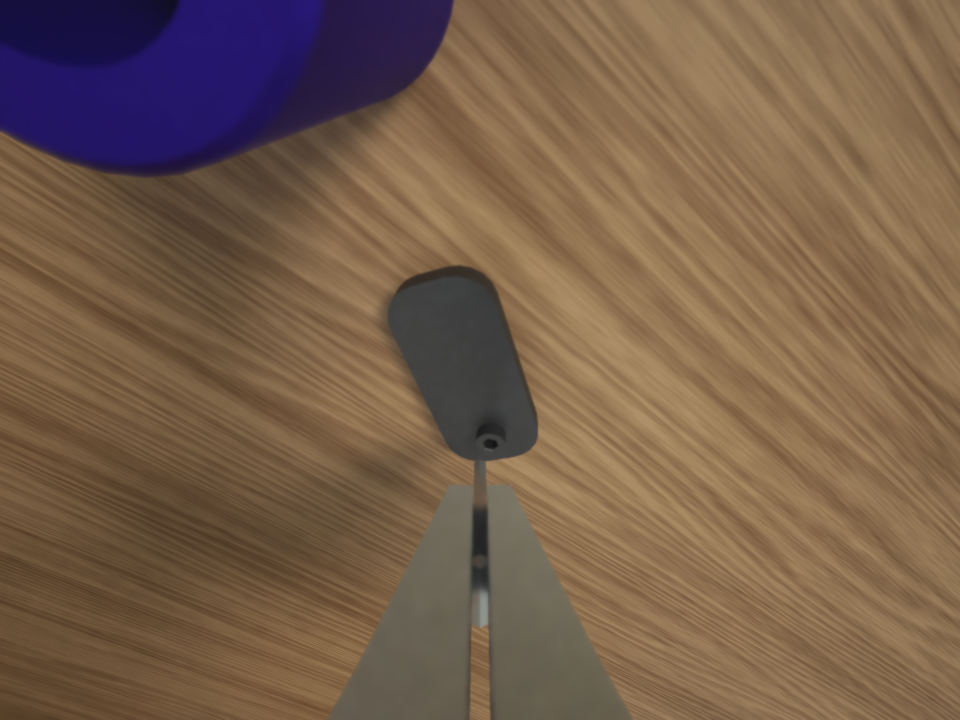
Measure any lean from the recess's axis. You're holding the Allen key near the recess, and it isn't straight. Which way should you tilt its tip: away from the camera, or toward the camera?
toward
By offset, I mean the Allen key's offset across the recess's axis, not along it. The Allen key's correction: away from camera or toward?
Away from the camera.
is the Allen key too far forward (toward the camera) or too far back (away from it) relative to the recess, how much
too far forward, 1 mm
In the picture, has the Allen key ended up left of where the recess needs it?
Yes
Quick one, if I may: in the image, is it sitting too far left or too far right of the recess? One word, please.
left
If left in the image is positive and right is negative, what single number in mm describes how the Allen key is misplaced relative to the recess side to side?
+2 mm
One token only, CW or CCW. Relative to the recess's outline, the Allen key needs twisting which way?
CCW
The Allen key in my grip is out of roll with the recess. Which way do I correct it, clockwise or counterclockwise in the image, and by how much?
Counterclockwise, by 17°.
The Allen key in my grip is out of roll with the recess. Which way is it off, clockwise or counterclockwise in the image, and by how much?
Clockwise, by 17°.
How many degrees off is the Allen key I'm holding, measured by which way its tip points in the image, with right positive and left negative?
-4°
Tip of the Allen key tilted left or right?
Left
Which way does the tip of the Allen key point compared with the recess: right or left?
Left
